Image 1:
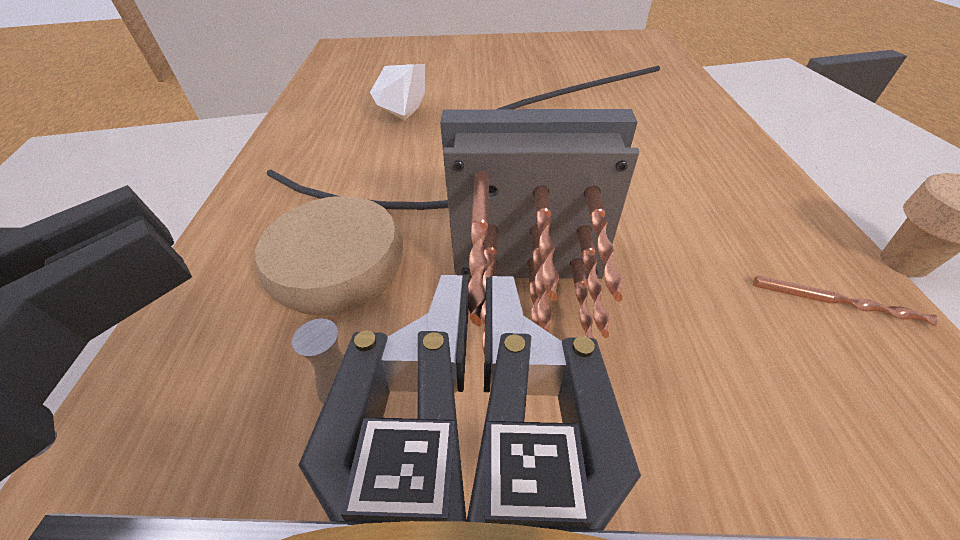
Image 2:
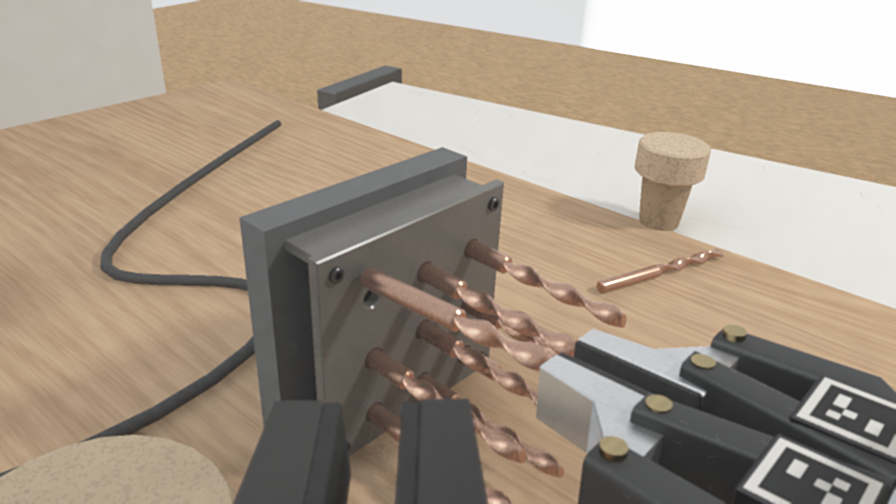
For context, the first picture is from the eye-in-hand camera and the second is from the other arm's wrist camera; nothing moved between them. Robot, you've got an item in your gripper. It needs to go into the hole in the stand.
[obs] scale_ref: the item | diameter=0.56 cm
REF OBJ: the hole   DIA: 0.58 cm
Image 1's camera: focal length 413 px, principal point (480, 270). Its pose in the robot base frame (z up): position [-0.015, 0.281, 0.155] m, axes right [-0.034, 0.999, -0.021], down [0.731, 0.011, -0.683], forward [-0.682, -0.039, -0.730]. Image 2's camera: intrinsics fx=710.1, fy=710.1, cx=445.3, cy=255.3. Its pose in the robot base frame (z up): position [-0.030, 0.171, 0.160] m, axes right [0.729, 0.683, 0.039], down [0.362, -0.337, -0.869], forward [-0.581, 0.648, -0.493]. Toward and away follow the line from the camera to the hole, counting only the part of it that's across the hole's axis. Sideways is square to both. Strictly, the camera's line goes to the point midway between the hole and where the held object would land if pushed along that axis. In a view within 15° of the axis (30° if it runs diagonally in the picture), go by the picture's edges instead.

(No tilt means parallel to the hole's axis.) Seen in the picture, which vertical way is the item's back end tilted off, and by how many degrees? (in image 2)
Up, 3°

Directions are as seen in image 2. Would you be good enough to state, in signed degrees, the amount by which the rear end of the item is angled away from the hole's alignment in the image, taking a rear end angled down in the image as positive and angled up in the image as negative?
-3°

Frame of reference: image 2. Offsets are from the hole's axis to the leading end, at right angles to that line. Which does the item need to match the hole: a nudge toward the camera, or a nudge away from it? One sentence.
It needs a nudge away from the camera.

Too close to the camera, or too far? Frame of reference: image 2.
Too close.

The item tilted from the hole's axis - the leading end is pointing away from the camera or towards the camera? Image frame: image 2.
away

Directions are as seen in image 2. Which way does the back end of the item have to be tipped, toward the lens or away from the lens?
Away from the lens
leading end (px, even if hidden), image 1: (481, 176)
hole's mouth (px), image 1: (490, 192)
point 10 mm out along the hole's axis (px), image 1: (490, 207)
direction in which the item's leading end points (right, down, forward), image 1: [0.03, -0.69, 0.73]
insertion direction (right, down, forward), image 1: [0.03, -0.73, 0.68]
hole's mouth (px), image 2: (372, 298)
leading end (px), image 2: (367, 277)
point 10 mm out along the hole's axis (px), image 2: (398, 313)
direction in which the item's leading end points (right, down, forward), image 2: [-0.74, -0.30, 0.60]
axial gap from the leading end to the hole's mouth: 1.8 mm
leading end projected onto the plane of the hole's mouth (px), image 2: (362, 274)
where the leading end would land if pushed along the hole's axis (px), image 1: (482, 173)
